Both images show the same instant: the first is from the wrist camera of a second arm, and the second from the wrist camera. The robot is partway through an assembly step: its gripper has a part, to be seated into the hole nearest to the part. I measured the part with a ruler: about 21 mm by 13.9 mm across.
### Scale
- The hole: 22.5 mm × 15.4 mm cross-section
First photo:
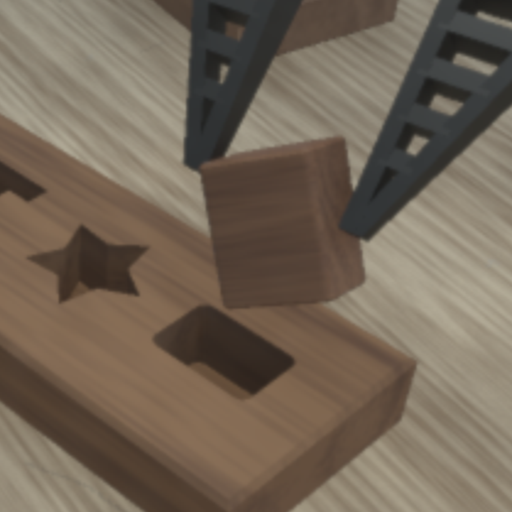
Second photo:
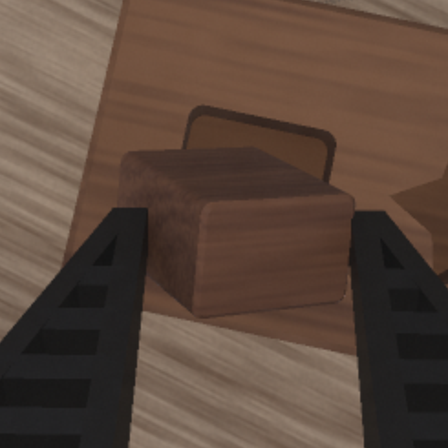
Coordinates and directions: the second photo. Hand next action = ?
Tilt the part's rear end 28° left and 18° up in the image, pivoting on its lower end. Roll it 11° clockwise, as seen from its rear end. Move the part 9.5 mm right and 4.8 mm up in the image. Then slide it straight in.

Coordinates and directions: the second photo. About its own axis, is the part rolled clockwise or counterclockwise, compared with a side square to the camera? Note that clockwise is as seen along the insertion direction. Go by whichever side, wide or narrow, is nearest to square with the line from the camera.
counterclockwise
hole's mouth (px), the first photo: [223, 350]
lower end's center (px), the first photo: [294, 296]
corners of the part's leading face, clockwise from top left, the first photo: [225, 309], [261, 291], [364, 283], [330, 302]
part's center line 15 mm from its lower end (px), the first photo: [280, 208]
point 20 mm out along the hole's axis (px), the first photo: [235, 261]
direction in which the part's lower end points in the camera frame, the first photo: [0.21, 0.94, 0.25]
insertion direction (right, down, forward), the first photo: [0.02, 0.68, 0.73]
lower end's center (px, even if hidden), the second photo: [187, 197]
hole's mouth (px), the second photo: [254, 167]
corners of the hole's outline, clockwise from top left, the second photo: [191, 102], [338, 132], [319, 234], [169, 203]
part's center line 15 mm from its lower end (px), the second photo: [239, 231]
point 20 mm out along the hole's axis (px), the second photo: [258, 158]
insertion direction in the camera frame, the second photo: [-0.01, 0.16, 0.99]
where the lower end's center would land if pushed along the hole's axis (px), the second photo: [190, 200]
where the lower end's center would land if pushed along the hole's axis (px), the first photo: [283, 355]
